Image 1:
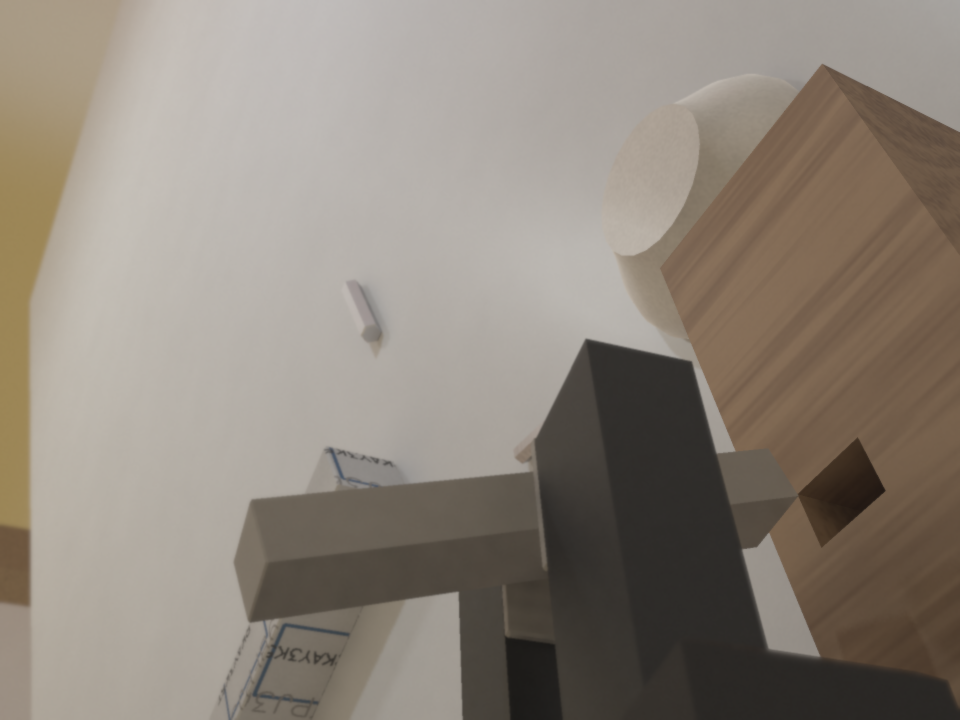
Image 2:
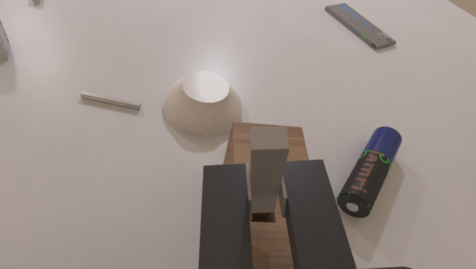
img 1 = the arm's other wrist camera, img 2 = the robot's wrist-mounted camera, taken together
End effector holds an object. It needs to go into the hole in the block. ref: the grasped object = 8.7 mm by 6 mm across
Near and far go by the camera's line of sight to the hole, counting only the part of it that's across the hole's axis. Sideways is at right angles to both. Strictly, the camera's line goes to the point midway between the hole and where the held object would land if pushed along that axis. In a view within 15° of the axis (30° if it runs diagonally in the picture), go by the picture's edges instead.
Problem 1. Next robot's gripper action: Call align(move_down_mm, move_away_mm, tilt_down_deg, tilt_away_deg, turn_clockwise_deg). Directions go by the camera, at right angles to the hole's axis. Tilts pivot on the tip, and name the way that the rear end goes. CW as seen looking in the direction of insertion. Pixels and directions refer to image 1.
align(-2.6, -0.9, -17, 1, 0)
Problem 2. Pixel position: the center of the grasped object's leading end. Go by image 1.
[763, 498]
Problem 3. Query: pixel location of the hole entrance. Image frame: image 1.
[839, 492]
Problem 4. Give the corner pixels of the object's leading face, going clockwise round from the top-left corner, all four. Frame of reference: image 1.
[769, 448], [799, 495], [758, 547], [730, 500]
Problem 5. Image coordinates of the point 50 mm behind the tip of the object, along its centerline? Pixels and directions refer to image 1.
[289, 557]
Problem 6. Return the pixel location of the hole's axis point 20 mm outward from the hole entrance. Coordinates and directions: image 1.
[690, 451]
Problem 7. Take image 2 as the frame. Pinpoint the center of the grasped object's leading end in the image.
[261, 204]
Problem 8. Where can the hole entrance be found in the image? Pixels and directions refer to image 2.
[262, 213]
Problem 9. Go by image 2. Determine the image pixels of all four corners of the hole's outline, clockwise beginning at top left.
[249, 204], [273, 206], [275, 222], [250, 221]
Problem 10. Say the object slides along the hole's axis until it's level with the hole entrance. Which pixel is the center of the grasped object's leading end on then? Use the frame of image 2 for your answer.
[256, 215]
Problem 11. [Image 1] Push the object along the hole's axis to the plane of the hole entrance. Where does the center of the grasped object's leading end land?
[827, 514]
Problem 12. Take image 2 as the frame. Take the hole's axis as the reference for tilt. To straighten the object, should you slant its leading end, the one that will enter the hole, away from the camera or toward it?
toward
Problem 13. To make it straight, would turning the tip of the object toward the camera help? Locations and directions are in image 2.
Yes
